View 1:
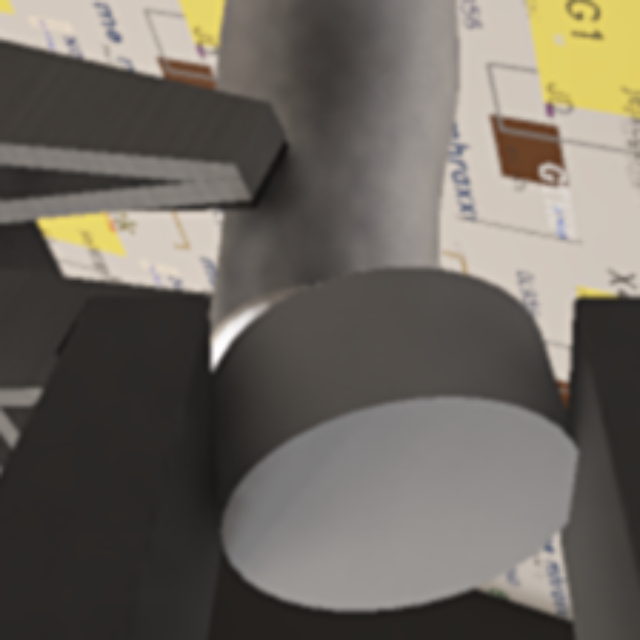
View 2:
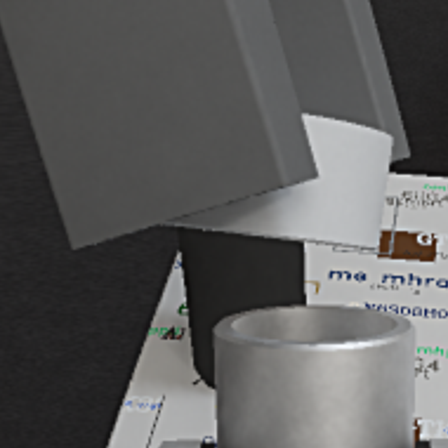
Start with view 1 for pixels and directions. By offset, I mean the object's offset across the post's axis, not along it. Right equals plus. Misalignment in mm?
4.3 mm

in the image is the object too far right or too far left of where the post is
too far right

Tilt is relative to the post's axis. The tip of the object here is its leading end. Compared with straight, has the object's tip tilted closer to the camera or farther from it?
Closer to the camera.

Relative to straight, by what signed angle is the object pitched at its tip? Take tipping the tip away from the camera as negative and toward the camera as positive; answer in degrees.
+5°

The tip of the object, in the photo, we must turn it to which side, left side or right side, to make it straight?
right

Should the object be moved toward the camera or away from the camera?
away from the camera

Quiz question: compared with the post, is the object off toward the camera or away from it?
Toward it
